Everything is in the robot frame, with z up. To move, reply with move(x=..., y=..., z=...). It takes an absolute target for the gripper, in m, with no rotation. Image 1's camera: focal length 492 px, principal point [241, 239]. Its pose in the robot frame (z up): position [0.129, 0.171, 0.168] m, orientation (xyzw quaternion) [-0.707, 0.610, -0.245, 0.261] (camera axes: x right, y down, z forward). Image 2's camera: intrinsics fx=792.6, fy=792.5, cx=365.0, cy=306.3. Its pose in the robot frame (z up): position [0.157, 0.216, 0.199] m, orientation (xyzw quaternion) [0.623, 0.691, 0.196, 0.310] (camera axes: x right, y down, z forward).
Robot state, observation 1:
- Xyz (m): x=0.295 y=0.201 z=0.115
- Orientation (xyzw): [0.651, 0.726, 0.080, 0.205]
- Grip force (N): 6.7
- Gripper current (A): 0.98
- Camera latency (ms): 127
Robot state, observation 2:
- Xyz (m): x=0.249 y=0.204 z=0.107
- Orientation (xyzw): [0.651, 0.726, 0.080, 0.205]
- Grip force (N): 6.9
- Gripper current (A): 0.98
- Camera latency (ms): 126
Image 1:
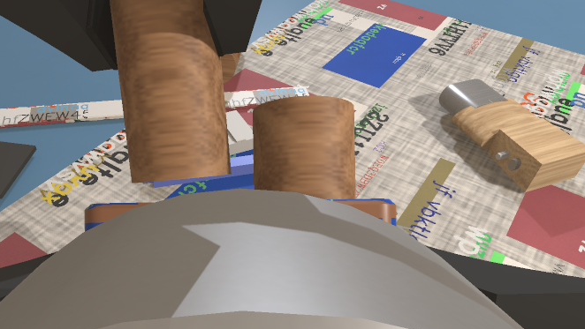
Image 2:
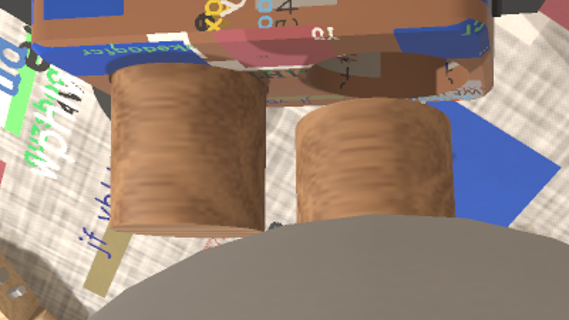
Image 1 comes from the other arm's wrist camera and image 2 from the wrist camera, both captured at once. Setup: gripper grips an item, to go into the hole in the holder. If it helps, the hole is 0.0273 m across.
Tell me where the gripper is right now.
x=0.249 y=0.204 z=0.107
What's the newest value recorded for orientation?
[0.651, 0.726, 0.080, 0.205]
